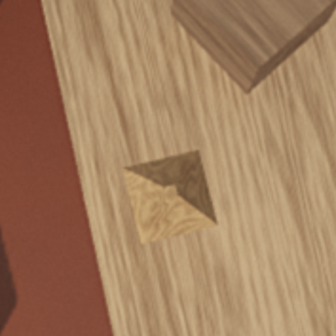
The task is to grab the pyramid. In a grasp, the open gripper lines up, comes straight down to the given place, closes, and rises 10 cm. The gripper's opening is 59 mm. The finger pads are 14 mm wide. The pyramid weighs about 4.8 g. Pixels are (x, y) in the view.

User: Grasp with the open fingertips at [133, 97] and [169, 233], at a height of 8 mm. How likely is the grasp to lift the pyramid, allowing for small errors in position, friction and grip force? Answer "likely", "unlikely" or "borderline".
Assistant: borderline
